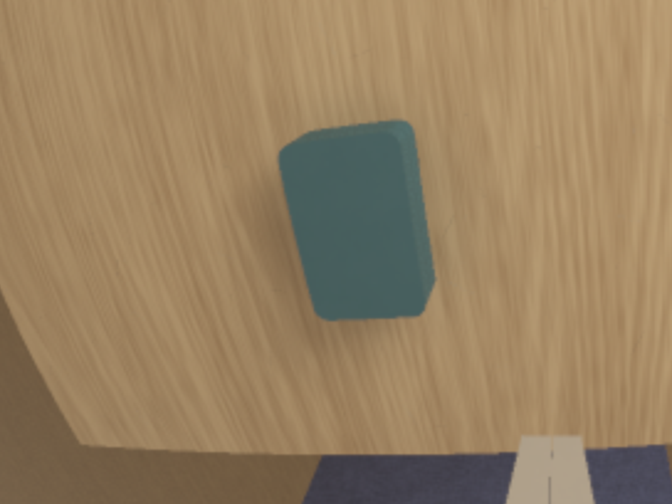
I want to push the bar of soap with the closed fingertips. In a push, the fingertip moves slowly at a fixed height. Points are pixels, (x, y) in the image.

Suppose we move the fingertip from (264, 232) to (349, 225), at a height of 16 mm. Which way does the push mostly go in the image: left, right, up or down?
right

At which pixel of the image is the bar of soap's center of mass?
(360, 223)

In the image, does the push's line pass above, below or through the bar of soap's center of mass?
Through it

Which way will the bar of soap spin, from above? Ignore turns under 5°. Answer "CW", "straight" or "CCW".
straight
